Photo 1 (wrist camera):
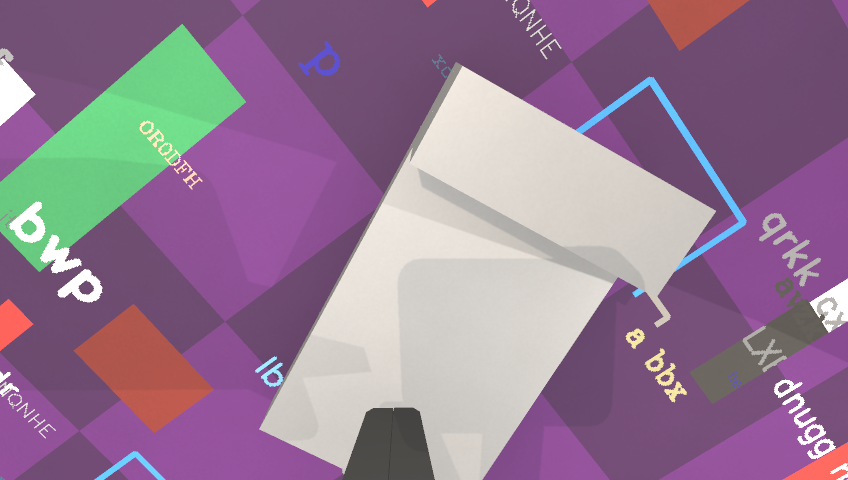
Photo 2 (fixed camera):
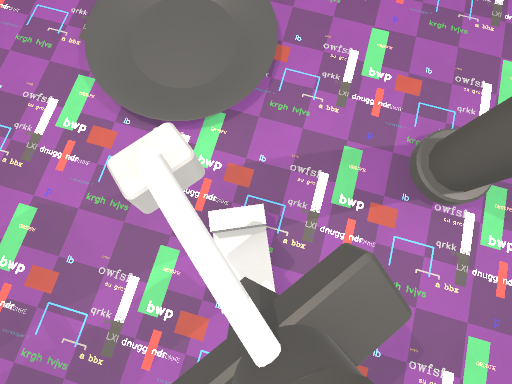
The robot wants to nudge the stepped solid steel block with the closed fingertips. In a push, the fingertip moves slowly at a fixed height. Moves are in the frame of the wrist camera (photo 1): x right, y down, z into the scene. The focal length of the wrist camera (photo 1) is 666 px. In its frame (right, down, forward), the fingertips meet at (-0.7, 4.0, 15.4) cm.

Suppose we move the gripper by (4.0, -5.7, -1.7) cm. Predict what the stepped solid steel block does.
It slides along with almost no turn.
